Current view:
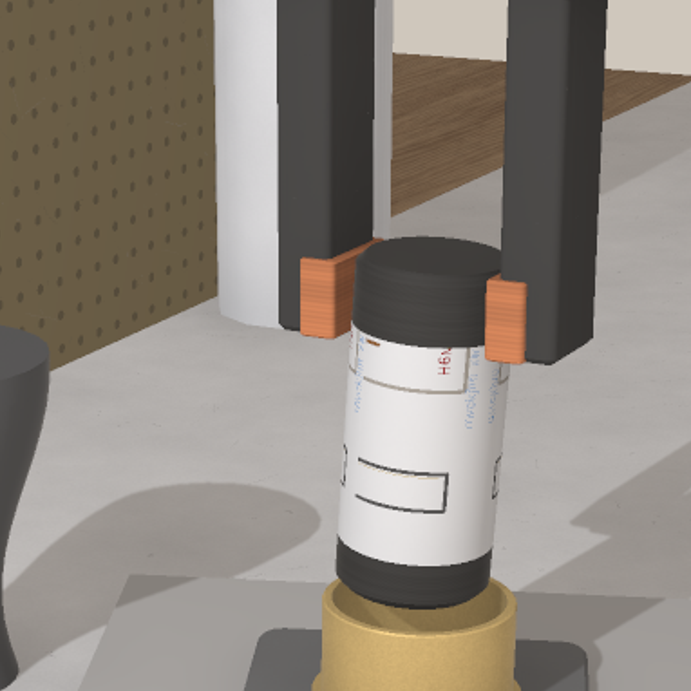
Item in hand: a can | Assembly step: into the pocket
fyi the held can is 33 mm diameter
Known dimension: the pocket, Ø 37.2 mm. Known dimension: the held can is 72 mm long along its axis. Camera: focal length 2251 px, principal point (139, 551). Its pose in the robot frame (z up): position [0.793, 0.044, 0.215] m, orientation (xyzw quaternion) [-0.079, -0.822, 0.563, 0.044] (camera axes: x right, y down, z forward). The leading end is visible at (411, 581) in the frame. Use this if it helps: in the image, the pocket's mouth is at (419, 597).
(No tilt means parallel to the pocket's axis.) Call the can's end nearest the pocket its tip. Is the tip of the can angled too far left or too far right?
Too far left
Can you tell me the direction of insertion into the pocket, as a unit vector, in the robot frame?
[0.00, 0.00, -1.00]
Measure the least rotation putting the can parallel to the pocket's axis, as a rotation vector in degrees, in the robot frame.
[2, 2, 0]
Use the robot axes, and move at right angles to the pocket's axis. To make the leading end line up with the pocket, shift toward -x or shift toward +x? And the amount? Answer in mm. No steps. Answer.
+x, 0.4 mm
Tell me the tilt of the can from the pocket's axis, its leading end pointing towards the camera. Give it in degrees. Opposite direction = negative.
-1
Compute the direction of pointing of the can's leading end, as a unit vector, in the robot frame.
[0.04, -0.04, -1.00]
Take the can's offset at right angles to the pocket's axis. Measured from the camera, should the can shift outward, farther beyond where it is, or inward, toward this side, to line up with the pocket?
Inward
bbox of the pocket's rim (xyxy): [331, 565, 506, 632]
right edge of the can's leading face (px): (479, 586)
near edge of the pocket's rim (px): (418, 632)
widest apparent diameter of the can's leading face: 135 px
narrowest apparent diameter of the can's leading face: 53 px
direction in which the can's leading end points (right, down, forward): [-0.03, 0.92, 0.39]
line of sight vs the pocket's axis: 68 degrees
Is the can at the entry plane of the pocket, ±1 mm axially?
yes
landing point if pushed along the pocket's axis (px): (411, 585)
